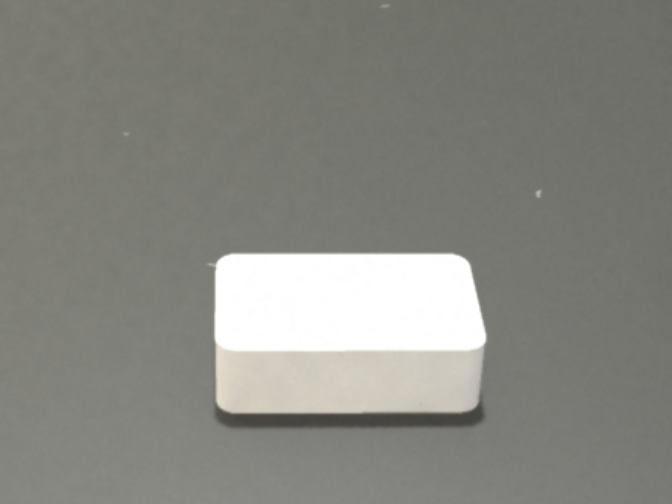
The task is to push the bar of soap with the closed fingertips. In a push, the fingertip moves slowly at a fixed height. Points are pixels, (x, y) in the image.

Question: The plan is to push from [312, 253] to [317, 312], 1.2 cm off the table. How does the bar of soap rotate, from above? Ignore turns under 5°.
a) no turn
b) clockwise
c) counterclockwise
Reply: c

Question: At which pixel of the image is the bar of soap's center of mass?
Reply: [345, 331]

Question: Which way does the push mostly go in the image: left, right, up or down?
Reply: down
